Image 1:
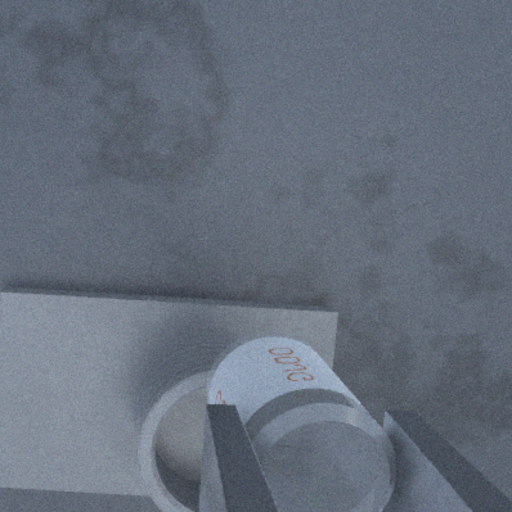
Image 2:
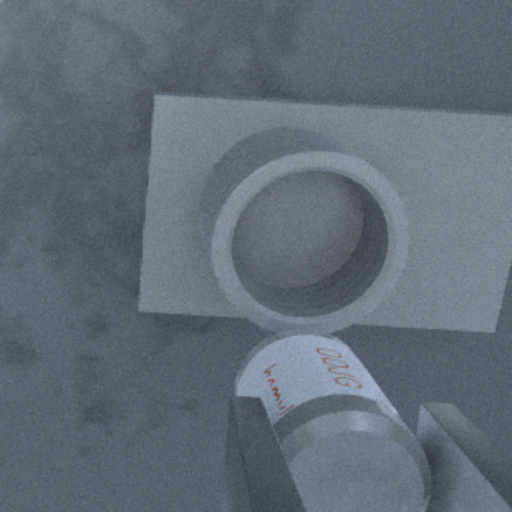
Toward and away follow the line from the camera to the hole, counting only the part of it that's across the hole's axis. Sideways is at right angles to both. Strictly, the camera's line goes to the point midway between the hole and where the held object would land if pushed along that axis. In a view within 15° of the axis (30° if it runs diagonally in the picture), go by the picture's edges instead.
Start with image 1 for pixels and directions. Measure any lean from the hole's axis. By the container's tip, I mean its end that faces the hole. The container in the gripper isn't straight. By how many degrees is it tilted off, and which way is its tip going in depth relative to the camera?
4.7°, tip toward the camera

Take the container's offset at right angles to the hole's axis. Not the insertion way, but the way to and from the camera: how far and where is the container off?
18.5 mm too close to the camera

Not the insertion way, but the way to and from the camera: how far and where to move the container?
18.5 mm farther from the camera

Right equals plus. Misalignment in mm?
15.2 mm

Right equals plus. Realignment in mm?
-15.2 mm
